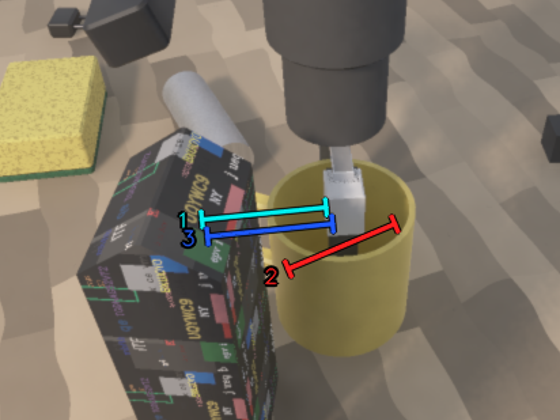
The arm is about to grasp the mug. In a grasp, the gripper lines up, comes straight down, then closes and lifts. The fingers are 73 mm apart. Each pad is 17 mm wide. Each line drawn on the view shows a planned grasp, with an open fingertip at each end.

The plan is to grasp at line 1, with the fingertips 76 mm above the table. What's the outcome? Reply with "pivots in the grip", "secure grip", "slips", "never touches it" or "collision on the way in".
secure grip
